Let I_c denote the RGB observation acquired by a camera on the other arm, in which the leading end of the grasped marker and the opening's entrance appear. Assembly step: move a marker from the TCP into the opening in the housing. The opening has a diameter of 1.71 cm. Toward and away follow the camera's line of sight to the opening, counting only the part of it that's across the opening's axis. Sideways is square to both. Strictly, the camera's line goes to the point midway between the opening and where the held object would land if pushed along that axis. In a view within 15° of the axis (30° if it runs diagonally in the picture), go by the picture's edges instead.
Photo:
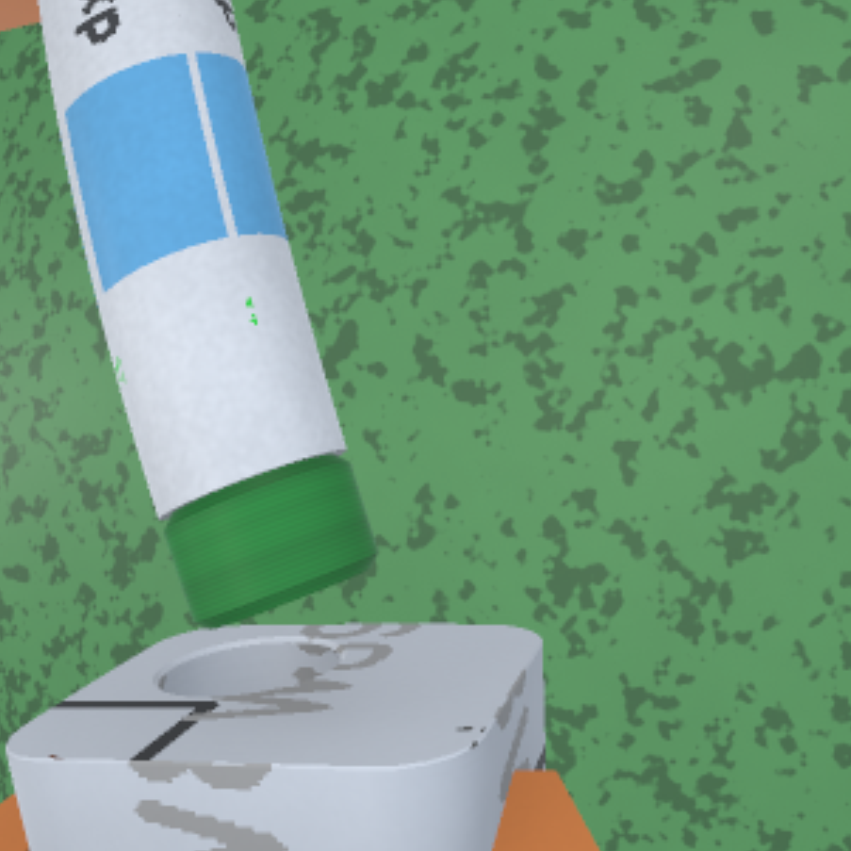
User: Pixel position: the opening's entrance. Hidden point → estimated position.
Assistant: (249, 663)

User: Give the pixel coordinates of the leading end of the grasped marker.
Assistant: (289, 597)

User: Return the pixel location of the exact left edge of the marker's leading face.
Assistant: (210, 629)

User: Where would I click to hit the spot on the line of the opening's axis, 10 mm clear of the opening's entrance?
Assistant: (237, 554)

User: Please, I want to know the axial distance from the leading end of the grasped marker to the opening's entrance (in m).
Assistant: 0.008

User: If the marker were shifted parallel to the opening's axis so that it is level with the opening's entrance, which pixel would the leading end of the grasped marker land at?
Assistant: (300, 700)

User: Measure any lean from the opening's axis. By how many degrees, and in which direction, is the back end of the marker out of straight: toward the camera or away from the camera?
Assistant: 9.9°, away from the camera

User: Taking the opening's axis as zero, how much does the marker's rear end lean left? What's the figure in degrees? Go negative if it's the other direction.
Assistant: 13.8

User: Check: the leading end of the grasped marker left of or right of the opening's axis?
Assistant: right

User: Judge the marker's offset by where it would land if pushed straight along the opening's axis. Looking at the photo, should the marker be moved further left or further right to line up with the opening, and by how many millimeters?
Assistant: Further left, 4 mm

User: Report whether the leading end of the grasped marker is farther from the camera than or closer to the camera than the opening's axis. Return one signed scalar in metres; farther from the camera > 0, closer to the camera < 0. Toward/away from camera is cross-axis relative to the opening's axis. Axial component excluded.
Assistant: -0.013

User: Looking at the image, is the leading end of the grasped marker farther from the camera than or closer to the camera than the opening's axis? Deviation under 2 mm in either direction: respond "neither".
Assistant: closer
